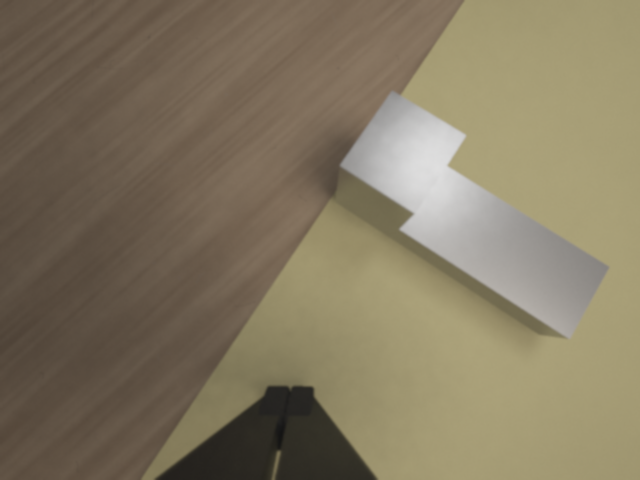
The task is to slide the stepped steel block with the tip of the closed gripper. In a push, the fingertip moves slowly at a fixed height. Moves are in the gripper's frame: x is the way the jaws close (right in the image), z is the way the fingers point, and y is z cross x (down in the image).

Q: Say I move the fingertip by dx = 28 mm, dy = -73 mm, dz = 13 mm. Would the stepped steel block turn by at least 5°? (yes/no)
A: yes

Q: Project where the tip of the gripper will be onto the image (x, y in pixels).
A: (374, 174)
